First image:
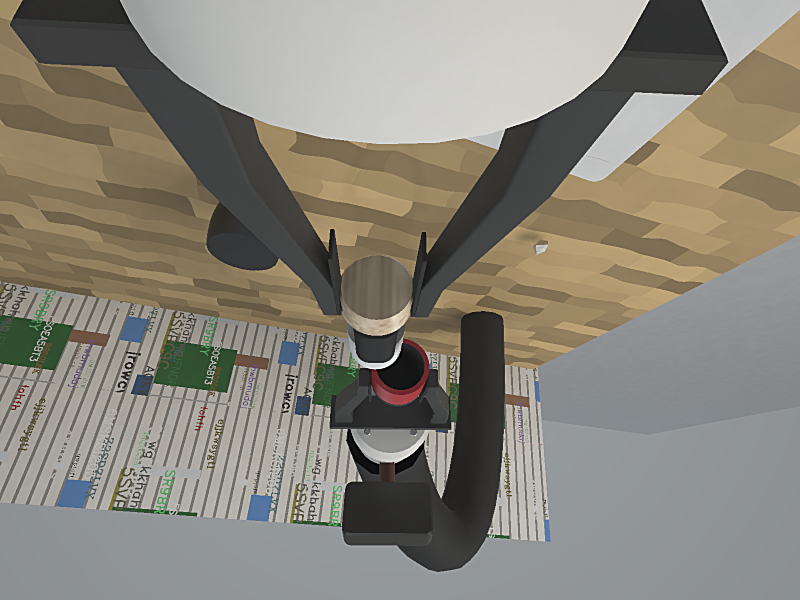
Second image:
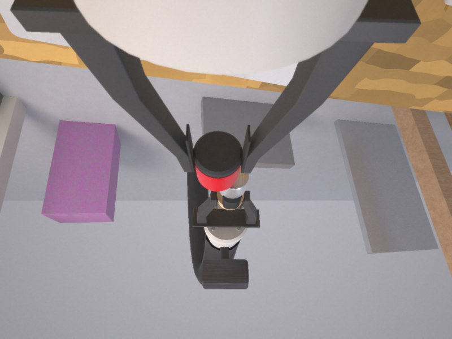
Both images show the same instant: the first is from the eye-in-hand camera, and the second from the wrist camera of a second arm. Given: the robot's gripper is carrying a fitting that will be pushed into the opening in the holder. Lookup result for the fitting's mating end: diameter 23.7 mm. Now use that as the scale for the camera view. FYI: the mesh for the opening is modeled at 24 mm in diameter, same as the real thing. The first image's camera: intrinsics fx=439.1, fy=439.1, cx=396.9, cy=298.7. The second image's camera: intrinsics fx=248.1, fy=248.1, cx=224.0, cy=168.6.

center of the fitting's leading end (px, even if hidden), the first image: [375, 344]
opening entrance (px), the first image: [400, 365]
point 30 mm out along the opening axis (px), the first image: [404, 346]
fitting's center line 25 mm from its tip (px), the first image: [376, 325]
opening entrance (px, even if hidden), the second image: [217, 171]
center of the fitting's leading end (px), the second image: [234, 175]
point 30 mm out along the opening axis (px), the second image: [217, 185]
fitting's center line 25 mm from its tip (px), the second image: [232, 185]
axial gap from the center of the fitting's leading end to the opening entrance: 18 mm
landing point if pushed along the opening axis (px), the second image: [235, 165]
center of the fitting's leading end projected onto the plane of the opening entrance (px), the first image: [375, 356]

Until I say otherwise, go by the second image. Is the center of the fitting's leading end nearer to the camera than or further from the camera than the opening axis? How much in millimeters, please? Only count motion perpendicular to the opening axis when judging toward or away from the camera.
6 mm further

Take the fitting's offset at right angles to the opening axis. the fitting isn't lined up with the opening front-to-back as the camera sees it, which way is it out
back, away from the camera

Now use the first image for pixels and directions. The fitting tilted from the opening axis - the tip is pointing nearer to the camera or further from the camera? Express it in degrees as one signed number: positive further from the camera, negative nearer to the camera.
0

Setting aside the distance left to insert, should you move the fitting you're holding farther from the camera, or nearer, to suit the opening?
Nearer

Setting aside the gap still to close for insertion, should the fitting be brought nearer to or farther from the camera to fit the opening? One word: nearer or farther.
nearer
